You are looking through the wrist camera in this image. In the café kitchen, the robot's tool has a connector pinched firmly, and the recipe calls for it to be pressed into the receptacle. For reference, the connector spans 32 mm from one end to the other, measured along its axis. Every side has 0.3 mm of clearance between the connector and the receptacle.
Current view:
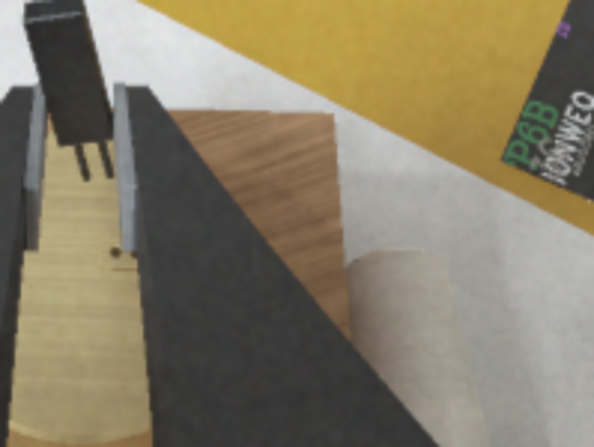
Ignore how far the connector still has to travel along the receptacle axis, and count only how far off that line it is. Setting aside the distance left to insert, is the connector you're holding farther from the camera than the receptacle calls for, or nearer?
Nearer
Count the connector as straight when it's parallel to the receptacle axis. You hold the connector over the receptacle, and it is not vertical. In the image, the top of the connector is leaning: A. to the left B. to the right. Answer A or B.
A
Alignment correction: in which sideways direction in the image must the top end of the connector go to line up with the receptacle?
Right
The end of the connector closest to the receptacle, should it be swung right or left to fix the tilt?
It should be swung left.
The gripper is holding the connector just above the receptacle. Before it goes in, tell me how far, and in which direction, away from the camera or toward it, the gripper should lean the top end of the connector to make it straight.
16.5 degrees, toward the camera
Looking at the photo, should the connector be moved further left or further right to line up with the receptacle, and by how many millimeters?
Further right, 3.0 mm
